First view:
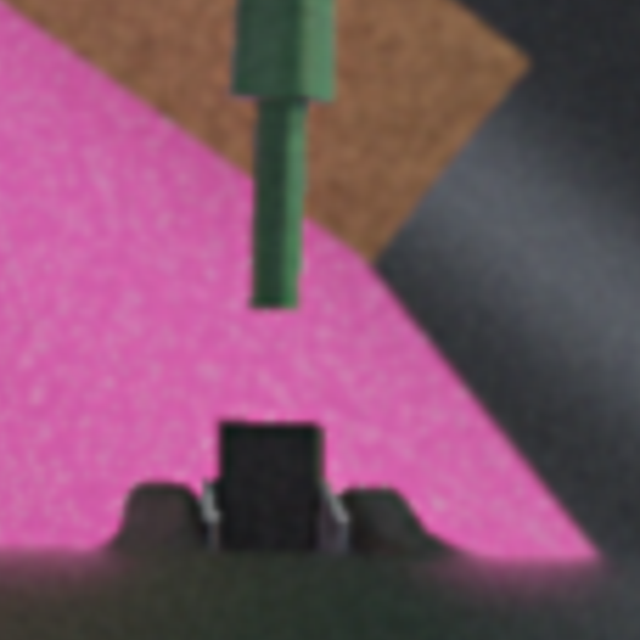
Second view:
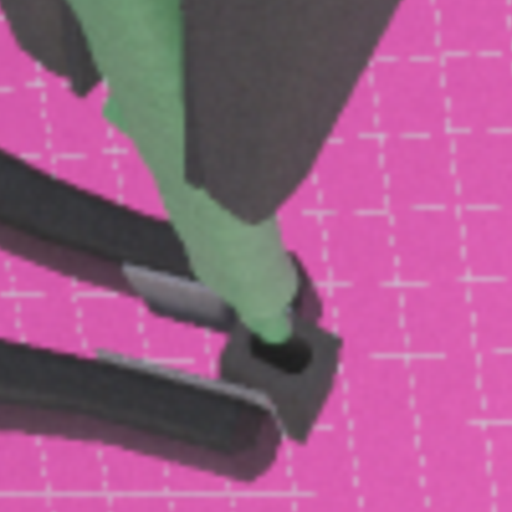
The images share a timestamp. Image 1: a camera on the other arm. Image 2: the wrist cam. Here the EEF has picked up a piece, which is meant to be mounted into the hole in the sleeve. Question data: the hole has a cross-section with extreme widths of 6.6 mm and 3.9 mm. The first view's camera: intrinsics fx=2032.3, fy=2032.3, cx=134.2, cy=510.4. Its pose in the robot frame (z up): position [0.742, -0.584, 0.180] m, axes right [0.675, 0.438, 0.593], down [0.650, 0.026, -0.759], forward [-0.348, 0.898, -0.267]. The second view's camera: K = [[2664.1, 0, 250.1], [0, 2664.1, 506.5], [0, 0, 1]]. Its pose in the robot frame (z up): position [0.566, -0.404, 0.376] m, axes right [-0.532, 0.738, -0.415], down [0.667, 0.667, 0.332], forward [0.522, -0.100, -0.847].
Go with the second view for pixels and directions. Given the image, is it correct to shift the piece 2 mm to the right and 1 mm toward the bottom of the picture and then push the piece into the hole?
Not yet. Swing the piece's rear end 7° to the right and 3° toward the bottom of the picture, pivoting on its tip. Roll it 14° anticlockwise, as seen from its rear end. Then make that move, and push it straight in.
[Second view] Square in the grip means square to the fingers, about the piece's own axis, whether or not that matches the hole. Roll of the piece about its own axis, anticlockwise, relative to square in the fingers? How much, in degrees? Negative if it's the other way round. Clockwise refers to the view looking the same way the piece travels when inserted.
0
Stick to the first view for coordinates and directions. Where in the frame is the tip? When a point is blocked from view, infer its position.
(274, 311)
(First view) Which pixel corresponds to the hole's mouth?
(273, 424)
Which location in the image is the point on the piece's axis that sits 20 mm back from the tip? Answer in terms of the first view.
(283, 45)
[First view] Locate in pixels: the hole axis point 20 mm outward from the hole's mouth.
(285, 166)
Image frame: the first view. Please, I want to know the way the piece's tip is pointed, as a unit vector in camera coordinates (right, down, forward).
[-0.03, 0.99, 0.13]
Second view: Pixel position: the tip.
(264, 319)
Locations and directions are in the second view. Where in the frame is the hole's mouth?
(280, 348)
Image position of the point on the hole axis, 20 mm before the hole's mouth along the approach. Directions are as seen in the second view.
(283, 302)
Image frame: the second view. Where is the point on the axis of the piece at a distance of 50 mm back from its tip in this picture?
(190, 138)
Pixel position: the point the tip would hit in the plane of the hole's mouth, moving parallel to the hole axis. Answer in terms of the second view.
(264, 339)
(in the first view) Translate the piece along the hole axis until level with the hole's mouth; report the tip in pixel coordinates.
(269, 422)
